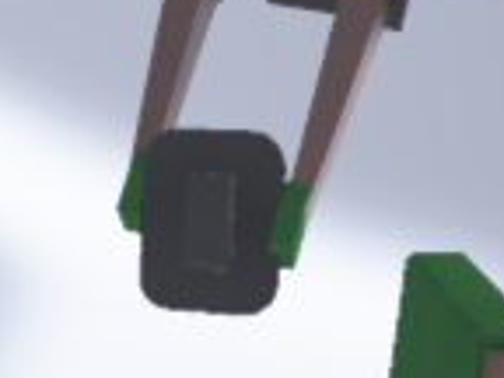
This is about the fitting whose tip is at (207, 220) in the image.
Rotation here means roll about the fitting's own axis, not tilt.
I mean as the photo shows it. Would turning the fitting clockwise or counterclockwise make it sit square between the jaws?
clockwise

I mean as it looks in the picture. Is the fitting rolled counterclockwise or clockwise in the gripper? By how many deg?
counterclockwise, 9 degrees

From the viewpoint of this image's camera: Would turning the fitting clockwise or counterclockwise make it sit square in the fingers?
clockwise
